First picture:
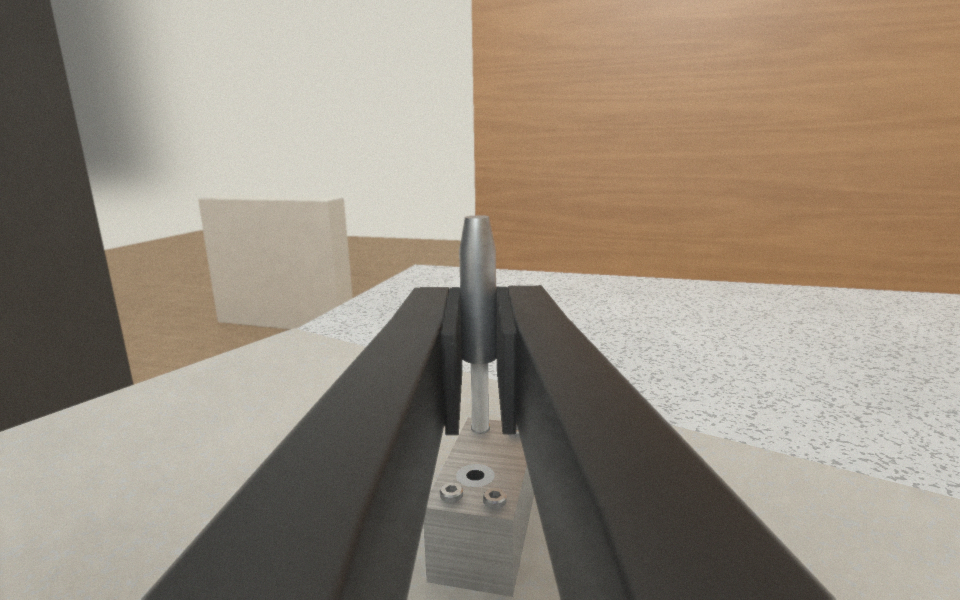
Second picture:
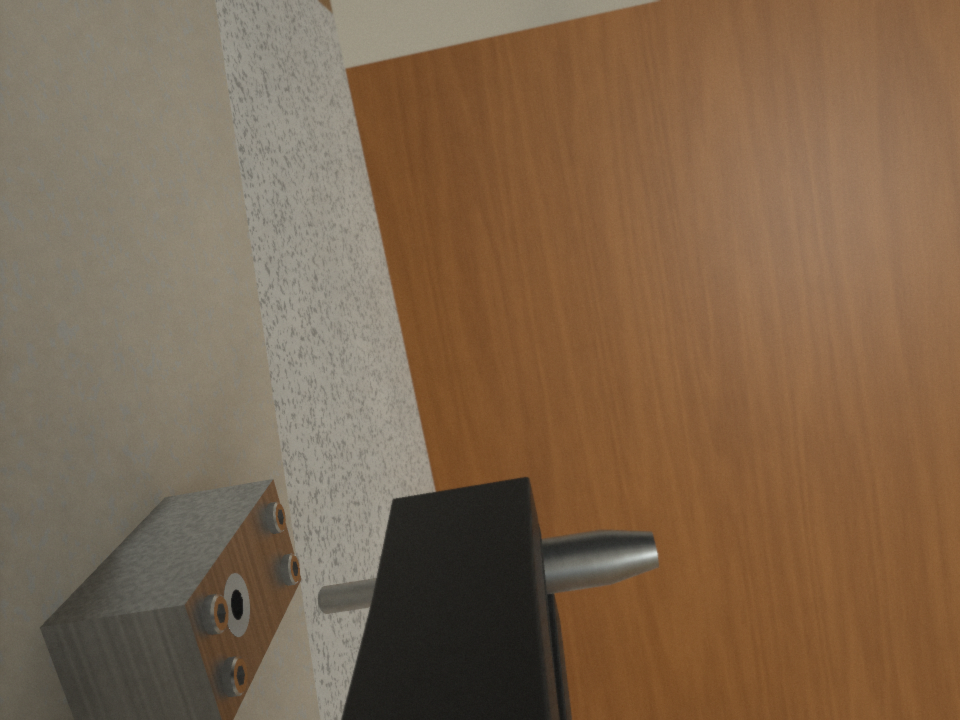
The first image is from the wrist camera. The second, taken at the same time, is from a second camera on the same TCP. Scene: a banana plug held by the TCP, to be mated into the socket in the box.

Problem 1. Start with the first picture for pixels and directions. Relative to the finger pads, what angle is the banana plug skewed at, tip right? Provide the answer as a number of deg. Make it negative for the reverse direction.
0
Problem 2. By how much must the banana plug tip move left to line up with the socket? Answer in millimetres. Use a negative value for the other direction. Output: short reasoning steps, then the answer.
Tip at (480, 429), socket at (475, 475)
Gap along the axis ≈ 12.5 mm
Pushed straight in, it lands at (481, 476)
Its miss has a component of 5.9 px right
Scale that way ≈ 4.19 px/mm
Offset = 5.9 / 4.19 = 1.4 mm
Answer: 1.4
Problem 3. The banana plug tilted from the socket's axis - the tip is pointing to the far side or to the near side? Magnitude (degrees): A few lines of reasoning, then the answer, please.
If it were straight, the banana plug would be seen about 60° from end-on
It's seen about 60° from end-on
Its tail end leans 60 - 60 = 0°
Answer: 0°
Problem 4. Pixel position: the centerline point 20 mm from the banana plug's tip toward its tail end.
(479, 348)
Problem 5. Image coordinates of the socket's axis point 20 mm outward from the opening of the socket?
(473, 399)
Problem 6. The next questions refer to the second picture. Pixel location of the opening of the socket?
(237, 604)
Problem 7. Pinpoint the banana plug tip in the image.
(320, 600)
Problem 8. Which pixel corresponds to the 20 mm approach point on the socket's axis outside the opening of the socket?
(367, 584)
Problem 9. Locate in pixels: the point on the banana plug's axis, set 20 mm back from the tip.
(453, 580)
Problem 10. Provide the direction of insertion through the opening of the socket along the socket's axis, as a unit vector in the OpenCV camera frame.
[-0.98, 0.18, 0.10]
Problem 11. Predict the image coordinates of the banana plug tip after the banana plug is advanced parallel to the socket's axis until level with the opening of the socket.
(239, 613)
